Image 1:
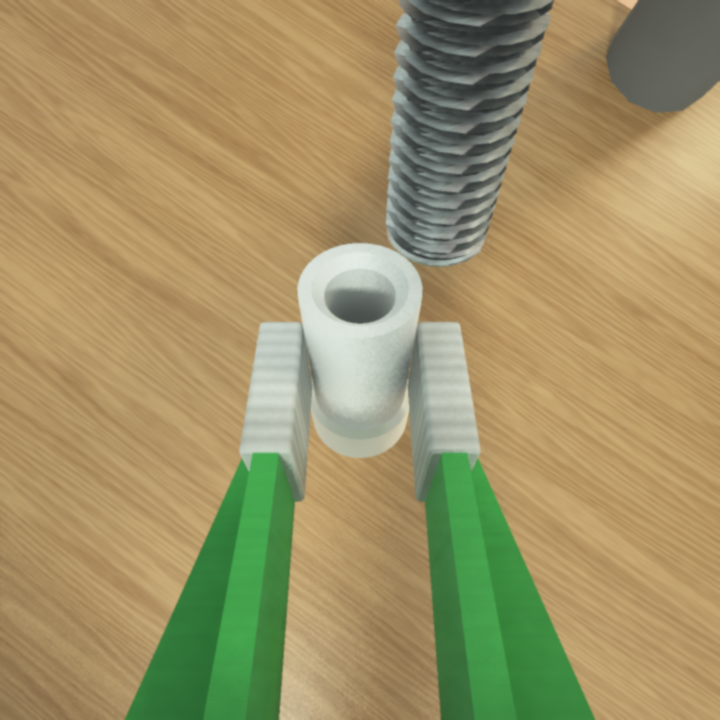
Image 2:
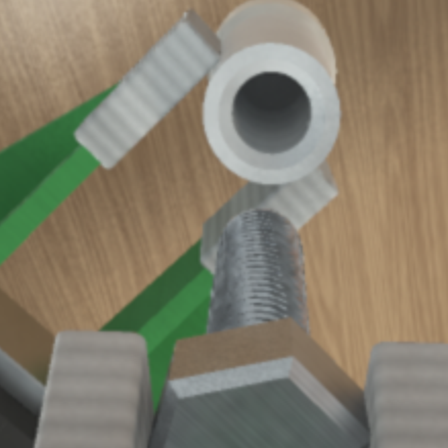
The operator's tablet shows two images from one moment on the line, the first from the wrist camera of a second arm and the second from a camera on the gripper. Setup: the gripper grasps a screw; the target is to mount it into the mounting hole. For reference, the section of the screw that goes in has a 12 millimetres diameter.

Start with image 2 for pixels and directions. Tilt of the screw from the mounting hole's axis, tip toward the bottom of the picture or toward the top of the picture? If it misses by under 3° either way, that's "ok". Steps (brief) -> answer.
Tip at (260, 247)
50 mm back along its center line: (256, 424)
If it were straight, that would be at (254, 426)
The difference has a component of 1.9 px toward the top of the picture
At about 9.11 px/mm, that's 1.9 / 9.11 = 0.2 mm
Its tail end leans asin(0.2 / 50) = 0° that way
Final answer: ok
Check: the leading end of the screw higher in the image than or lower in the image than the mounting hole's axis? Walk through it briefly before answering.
Tip at (260, 247), mounting hole at (271, 116)
Gap along the axis ≈ 21.0 mm
Pushed straight in, it lands at (261, 202)
Its miss has a component of 86.5 px toward the bottom of the picture
Scale that way ≈ 6.43 px/mm
Offset = 86.5 / 6.43 = 13.5 mm
Final answer: lower
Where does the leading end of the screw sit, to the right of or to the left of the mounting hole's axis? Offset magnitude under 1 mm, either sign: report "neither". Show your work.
Tip at (260, 247), mounting hole at (271, 116)
Gap along the axis ≈ 21.0 mm
Pushed straight in, it lands at (261, 202)
Its miss has a component of 11.0 px to the left
Scale that way ≈ 6.4 px/mm
Offset = 11.0 / 6.4 = 1.7 mm
Final answer: left
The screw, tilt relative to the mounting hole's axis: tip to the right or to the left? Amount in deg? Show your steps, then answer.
Tip at (260, 247)
50 mm back along its center line: (256, 424)
If it were straight, that would be at (254, 426)
The difference has a component of 1.4 px to the right
At about 10.54 px/mm, that's 1.4 / 10.54 = 0.1 mm
Its tail end leans asin(0.1 / 50) = 0° that way
Final answer: 0°
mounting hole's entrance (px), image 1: (359, 287)
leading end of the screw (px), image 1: (434, 233)
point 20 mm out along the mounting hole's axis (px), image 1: (359, 185)
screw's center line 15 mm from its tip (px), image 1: (457, 105)
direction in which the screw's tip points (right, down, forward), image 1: [0.00, 0.54, 0.84]
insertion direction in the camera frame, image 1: [0.00, 0.54, 0.84]
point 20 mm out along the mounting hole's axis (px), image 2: (271, 149)
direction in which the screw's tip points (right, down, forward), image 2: [-0.02, -0.50, 0.87]
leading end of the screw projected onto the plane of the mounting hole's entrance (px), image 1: (416, 336)
